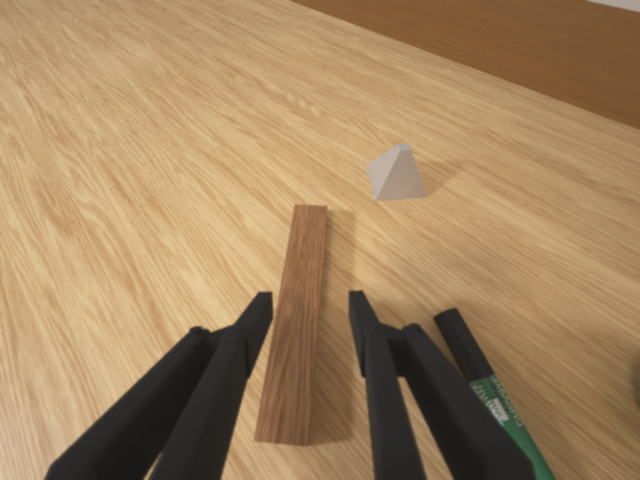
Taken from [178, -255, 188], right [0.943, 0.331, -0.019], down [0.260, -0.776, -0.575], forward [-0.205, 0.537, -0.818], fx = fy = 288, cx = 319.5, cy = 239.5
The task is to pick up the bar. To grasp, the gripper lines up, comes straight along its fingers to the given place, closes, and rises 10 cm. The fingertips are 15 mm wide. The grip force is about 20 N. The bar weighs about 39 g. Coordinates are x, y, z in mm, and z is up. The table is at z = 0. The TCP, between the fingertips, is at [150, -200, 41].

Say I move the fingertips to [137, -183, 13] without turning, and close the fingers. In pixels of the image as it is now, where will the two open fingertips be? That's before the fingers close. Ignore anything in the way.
[272, 292] and [334, 291]

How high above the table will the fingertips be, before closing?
13 mm

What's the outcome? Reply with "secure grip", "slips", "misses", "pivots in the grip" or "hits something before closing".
secure grip
